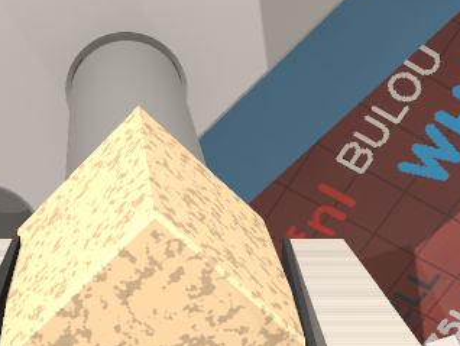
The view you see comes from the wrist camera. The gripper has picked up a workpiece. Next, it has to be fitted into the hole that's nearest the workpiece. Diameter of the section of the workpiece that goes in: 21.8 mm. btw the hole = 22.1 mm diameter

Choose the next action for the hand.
Swing the workpiece's back end 3 degrees to the left, pivoting on its tip. Then push it straight in.
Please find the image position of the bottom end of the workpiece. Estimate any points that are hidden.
[126, 93]
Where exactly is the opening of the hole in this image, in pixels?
[126, 93]
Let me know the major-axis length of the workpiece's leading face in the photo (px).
95
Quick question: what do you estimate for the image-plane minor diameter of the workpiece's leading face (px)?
92
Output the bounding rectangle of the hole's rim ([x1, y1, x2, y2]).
[70, 37, 182, 145]
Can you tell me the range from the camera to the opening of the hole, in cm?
18.5 cm
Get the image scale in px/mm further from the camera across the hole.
4.9
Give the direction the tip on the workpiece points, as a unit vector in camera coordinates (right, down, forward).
[-0.08, -0.46, 0.88]
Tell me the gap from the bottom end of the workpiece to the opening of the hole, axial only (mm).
0.6
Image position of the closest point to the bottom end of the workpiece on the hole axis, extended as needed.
[126, 93]
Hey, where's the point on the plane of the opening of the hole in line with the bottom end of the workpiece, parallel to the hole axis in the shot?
[126, 92]
